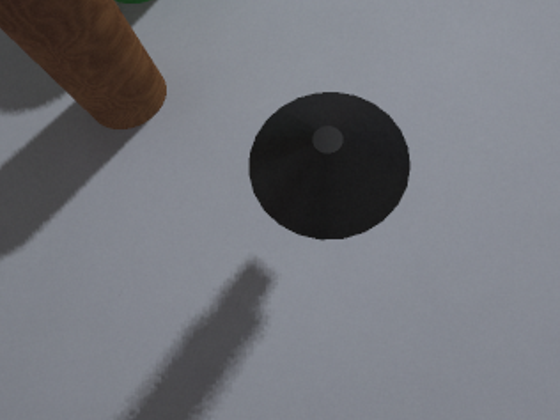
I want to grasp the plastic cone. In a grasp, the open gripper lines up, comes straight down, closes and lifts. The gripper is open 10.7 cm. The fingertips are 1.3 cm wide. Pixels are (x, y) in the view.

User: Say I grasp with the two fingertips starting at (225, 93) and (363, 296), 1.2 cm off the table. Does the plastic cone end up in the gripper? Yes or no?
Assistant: No
